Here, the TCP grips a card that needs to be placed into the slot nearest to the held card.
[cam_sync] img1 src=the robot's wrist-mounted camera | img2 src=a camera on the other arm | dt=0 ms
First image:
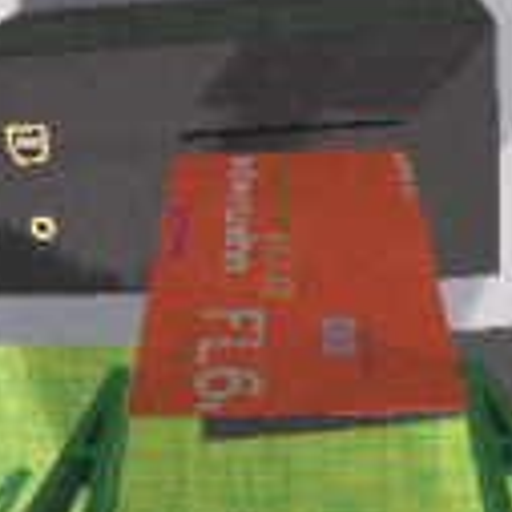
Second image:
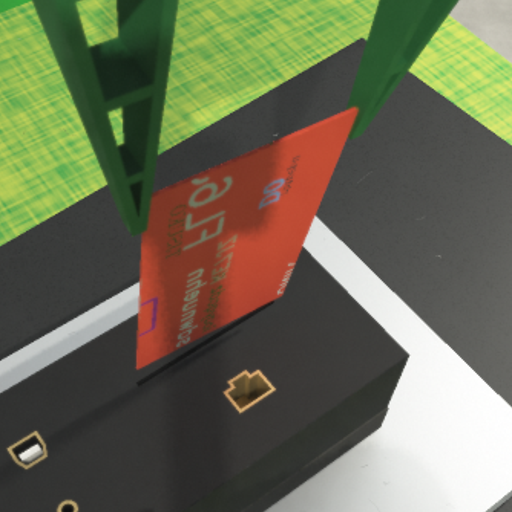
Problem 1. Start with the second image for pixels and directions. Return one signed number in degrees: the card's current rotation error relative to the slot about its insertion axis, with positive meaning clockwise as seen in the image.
3
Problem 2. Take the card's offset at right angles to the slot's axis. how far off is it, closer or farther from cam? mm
closer, 2 mm
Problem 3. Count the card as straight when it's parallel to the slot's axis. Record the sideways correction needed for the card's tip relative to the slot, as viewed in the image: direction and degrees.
Right, 7°
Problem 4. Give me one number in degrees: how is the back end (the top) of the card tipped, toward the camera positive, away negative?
+6°
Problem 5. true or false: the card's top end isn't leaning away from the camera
true
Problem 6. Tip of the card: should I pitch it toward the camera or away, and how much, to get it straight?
Toward, 6°
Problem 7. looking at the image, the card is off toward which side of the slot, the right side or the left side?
the right side
